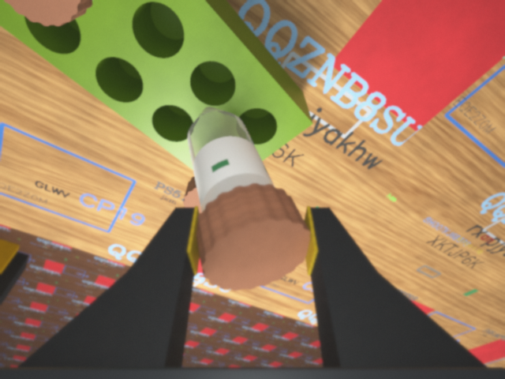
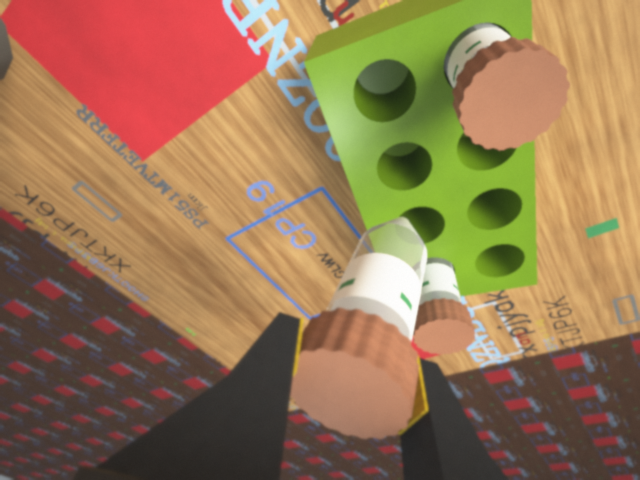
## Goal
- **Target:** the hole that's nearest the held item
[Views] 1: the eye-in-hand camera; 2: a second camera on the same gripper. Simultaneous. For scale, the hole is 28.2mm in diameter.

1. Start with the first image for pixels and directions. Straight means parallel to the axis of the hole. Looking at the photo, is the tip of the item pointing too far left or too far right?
It's pointing too far left.

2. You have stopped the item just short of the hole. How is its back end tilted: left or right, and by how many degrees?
Right, 15°

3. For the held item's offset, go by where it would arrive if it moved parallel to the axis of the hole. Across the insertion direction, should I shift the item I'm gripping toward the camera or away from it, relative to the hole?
I should shift it away from the camera.

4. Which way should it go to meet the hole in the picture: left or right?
Left
